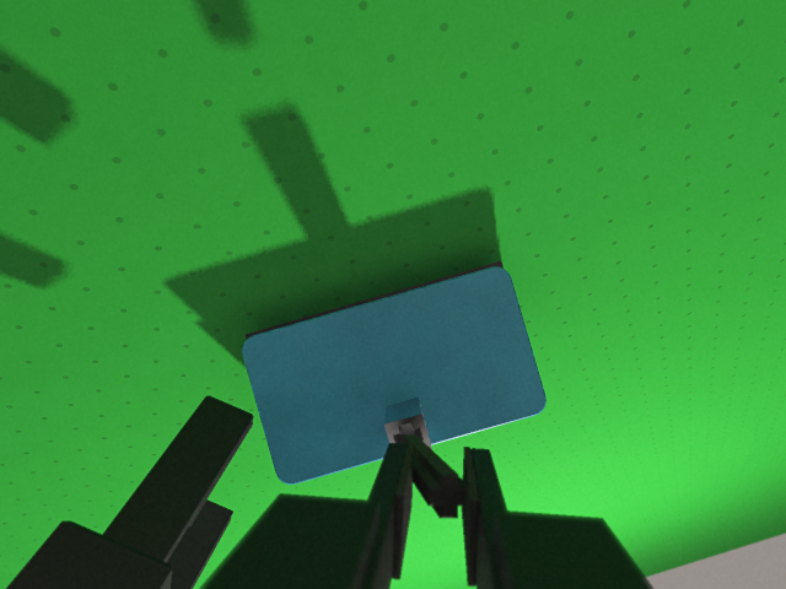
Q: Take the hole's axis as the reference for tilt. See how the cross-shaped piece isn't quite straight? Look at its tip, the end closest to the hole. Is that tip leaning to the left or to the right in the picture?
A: Left

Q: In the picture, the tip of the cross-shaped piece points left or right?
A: left

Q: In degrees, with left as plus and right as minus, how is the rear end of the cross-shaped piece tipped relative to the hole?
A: -7°

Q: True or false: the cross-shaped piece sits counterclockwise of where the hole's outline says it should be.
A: False.

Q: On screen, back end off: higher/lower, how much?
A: Higher, 6°
